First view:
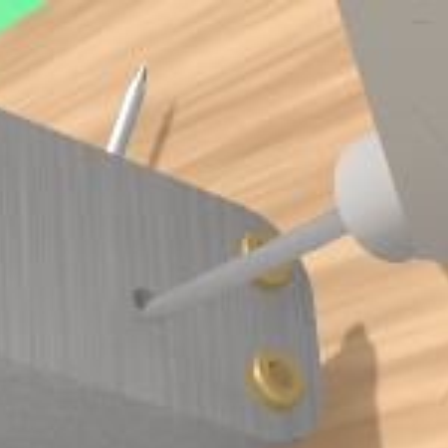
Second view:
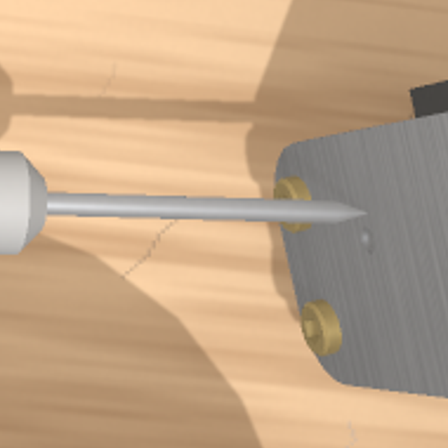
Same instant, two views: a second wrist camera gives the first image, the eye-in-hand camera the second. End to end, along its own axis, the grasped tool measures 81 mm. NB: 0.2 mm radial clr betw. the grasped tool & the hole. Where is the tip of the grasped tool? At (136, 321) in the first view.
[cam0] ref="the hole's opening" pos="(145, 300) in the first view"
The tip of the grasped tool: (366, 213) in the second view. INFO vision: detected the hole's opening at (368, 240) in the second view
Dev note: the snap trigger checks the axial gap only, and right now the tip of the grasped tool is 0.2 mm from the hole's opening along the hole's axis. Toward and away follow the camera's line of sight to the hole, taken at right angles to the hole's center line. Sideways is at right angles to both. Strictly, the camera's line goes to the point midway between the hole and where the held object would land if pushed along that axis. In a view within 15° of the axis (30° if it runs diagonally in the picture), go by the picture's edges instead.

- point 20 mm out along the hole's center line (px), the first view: (297, 162)
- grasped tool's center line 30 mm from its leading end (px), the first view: (382, 201)
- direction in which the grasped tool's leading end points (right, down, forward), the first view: [-0.67, 0.13, 0.73]
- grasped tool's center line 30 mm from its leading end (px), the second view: (18, 203)
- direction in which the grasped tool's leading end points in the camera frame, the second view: [0.99, 0.02, 0.13]
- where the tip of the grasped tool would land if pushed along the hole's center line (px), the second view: (368, 212)
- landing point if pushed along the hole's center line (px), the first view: (135, 322)

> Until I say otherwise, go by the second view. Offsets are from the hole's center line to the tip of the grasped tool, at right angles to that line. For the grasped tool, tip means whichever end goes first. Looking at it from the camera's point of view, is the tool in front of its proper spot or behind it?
front
